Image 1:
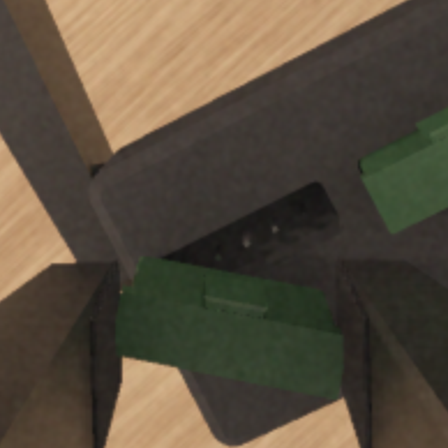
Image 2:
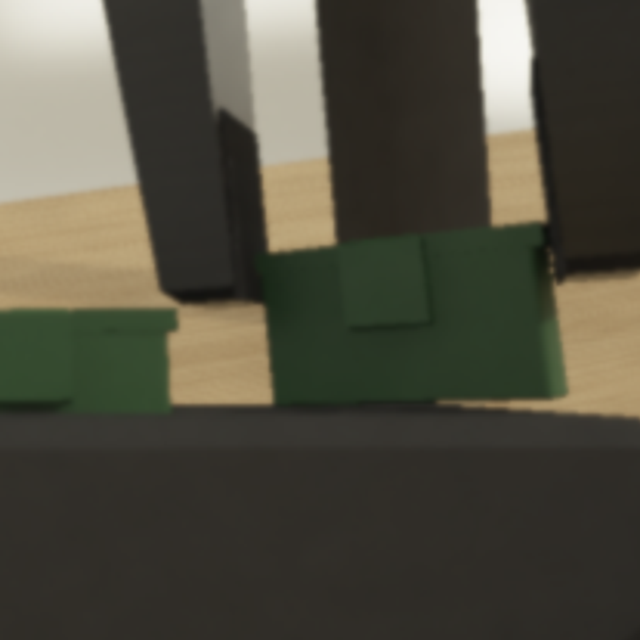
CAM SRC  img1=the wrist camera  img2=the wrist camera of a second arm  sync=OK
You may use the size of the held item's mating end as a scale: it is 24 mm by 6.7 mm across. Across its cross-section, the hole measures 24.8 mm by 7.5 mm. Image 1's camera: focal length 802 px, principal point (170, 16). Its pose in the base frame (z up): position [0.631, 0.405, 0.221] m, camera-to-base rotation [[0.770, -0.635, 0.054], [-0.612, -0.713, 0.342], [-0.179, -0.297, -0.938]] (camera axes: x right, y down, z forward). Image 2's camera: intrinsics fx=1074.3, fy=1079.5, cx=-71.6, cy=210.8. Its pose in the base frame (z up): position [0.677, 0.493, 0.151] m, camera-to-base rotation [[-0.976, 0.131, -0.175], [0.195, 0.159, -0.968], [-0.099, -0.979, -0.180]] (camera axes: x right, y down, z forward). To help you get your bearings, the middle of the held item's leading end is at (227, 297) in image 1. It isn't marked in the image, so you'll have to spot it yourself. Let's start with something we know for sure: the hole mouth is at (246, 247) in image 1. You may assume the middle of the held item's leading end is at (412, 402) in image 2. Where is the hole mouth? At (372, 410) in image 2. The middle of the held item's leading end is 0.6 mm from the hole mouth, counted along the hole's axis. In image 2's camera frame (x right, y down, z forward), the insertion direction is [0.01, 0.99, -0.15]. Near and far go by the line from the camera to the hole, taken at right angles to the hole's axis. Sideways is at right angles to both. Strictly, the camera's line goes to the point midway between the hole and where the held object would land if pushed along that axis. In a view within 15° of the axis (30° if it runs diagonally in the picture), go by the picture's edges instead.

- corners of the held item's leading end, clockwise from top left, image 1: (140, 254), (324, 289), (315, 340), (131, 304)
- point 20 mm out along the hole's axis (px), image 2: (357, 182)
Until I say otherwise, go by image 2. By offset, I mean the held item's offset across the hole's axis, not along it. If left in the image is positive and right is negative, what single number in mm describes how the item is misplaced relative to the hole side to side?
-3.3 mm
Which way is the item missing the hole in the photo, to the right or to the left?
It's missing it to the right.
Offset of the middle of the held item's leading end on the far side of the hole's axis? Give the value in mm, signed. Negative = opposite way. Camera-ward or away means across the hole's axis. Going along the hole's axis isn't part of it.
6.0
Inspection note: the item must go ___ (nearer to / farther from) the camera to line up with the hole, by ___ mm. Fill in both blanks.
Nearer to, 6.0 mm
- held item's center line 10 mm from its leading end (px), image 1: (228, 328)
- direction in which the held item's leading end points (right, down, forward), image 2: [0.05, 0.99, -0.15]
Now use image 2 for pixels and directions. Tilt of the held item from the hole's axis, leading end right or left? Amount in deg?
2 degrees right
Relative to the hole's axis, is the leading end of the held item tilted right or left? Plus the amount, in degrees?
2 degrees right
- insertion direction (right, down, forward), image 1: [0.10, -0.03, 0.99]
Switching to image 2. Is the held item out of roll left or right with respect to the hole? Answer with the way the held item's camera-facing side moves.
left
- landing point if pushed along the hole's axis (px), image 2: (413, 408)
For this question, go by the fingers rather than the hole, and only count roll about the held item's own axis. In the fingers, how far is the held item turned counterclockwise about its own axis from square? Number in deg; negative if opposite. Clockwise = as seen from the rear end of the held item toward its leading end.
-11
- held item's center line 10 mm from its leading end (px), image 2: (400, 291)
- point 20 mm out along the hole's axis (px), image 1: (245, 308)
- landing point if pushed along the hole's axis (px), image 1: (227, 295)
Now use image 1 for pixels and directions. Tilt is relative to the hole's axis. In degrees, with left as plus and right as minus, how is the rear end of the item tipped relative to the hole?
-2°
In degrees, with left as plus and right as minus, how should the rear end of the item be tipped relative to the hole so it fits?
+2°
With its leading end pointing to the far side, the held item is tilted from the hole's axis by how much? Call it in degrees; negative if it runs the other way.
1
